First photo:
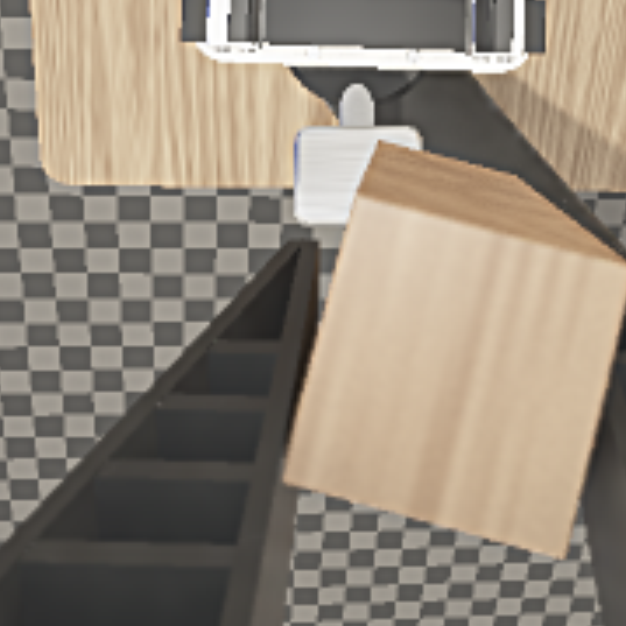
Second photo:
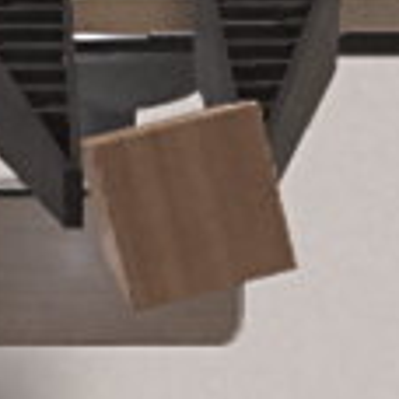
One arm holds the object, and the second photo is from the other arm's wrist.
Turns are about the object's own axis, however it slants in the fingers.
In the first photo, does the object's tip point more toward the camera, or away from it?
Away
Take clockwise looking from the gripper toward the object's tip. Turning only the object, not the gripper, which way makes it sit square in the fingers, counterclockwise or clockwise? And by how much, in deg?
13 degrees counterclockwise
